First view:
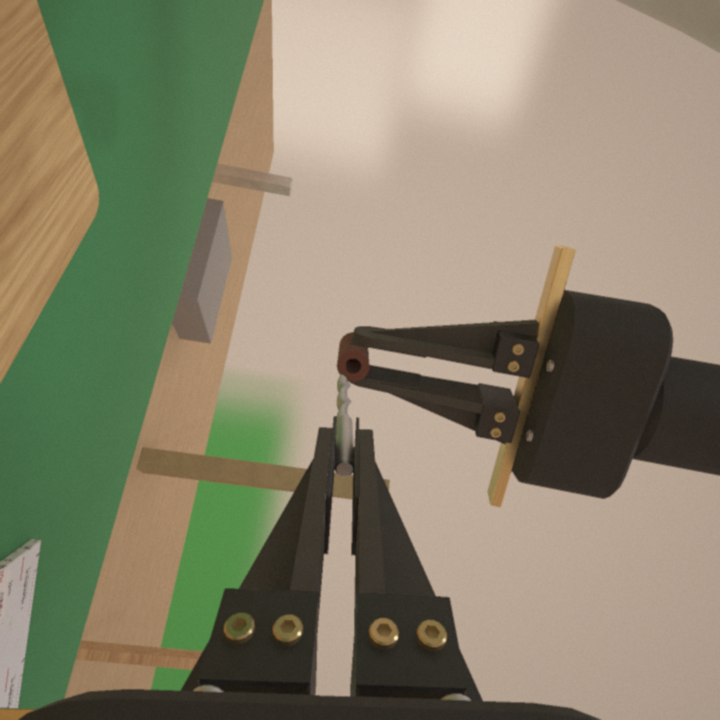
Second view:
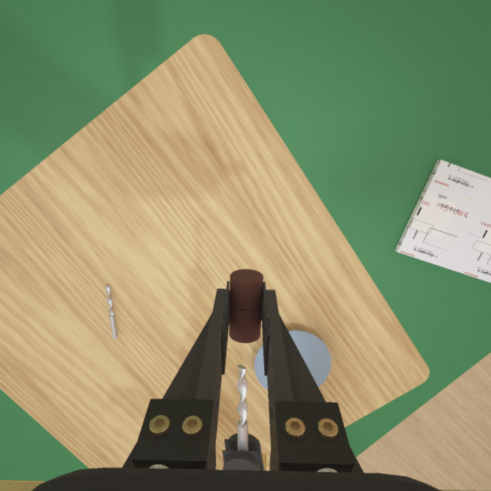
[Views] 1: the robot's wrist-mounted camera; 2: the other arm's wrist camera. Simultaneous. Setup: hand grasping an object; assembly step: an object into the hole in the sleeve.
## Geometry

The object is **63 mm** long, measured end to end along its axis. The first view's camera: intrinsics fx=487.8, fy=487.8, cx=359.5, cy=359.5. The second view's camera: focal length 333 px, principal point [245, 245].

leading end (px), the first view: [343, 380]
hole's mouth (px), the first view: [353, 366]
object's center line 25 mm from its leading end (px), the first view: [344, 408]
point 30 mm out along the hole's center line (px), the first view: [352, 391]
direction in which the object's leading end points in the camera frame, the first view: [-0.03, -0.37, 0.93]
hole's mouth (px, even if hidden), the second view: [244, 333]
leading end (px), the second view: [241, 366]
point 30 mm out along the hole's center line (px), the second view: [243, 385]
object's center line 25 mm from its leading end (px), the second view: [242, 407]
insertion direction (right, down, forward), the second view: [0.03, -0.95, -0.32]
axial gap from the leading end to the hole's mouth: 21.9 mm
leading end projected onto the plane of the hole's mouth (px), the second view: [242, 329]
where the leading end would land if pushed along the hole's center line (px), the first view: [345, 362]
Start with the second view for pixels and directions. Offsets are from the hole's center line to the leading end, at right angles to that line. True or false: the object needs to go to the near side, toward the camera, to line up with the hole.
True
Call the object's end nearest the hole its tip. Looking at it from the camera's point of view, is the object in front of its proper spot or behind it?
behind
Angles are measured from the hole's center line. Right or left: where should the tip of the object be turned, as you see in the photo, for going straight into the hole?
right
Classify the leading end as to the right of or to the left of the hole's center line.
left
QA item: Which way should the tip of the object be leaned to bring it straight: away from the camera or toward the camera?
The tip should be leaned 2° toward the camera.
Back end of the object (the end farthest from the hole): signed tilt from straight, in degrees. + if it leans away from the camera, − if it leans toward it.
-2°
